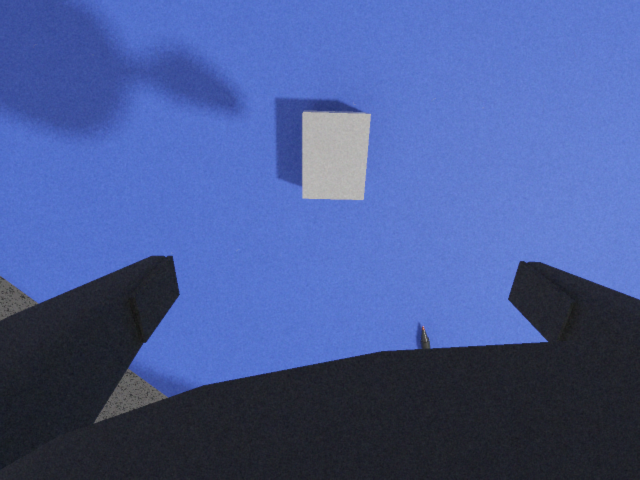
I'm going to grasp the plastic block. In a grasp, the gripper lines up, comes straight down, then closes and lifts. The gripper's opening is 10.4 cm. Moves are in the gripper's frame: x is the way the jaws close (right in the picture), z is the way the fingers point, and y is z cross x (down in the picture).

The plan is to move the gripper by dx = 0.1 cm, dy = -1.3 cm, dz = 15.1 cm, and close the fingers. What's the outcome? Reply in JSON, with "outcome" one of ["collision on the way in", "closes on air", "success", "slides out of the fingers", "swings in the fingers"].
{"outcome": "success"}

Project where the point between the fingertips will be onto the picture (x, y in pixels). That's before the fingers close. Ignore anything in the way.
(331, 155)

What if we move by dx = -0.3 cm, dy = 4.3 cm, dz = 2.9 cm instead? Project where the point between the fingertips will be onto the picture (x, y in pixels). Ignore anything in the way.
(327, 328)

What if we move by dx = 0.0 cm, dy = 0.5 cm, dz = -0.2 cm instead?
(346, 295)

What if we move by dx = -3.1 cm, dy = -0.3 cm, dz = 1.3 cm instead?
(252, 248)

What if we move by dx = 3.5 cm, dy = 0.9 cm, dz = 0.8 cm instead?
(443, 290)
